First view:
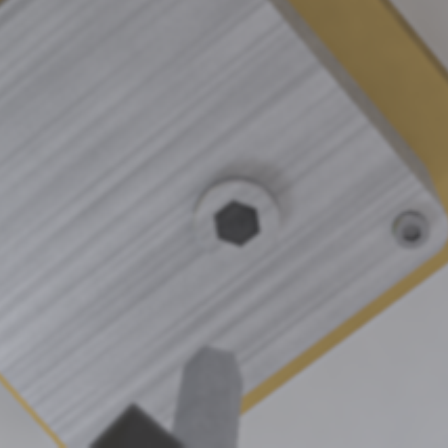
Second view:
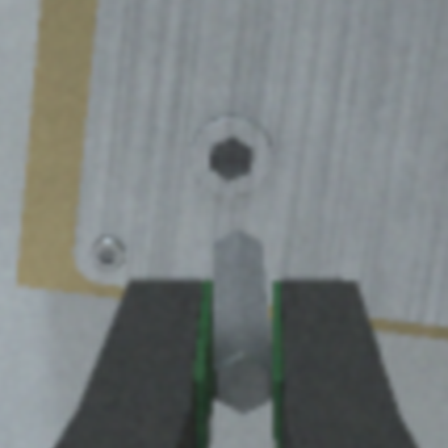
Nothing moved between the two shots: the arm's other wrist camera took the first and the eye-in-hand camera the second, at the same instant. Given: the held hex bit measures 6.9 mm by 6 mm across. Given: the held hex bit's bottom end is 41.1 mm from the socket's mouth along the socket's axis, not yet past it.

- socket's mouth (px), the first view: [236, 223]
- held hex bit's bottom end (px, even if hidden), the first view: [213, 370]
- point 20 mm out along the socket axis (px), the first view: [235, 284]
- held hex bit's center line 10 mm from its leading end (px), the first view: [206, 421]
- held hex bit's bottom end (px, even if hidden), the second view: [238, 253]
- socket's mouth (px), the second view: [231, 159]
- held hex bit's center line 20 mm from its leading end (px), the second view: [240, 317]
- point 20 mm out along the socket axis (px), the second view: [229, 206]
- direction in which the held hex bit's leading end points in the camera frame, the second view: [0.04, -0.20, 0.98]
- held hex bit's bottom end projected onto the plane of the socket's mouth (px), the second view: [240, 148]
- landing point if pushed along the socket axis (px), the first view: [221, 224]

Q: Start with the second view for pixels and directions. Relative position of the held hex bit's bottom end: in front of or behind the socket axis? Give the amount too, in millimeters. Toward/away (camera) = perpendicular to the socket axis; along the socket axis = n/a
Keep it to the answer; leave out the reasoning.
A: 1.8 mm in front

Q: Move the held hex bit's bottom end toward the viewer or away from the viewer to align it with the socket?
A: away

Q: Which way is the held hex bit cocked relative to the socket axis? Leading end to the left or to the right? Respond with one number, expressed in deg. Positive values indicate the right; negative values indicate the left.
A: -1

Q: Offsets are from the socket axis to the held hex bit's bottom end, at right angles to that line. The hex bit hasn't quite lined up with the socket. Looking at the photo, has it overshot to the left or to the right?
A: It has overshot to the right.

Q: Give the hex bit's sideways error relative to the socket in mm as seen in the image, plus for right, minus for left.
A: +1.4 mm

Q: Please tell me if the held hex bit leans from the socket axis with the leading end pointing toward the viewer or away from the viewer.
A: away

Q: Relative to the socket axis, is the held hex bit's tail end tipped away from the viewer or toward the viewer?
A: toward

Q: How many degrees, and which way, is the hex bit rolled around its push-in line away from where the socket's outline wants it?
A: 8° counterclockwise.

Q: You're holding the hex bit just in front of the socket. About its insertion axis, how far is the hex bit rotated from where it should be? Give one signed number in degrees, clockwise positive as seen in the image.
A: -8°
